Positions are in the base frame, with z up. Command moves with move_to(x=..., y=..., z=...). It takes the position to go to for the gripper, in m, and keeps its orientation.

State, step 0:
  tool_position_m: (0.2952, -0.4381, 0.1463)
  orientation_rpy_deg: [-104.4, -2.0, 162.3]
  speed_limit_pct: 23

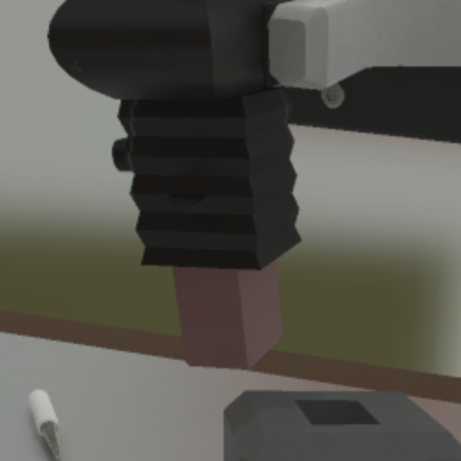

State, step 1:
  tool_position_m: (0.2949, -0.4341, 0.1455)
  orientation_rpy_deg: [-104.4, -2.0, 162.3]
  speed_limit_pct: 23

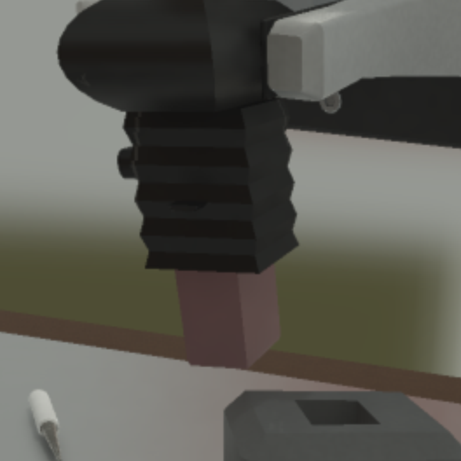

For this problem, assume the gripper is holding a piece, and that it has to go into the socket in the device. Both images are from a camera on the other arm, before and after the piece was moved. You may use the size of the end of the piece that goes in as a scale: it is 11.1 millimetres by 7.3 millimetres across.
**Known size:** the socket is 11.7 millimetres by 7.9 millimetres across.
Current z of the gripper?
0.1455
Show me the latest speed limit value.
23%
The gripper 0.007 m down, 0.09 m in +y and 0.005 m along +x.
move_to(x=0.2999, y=-0.3441, z=0.1385)
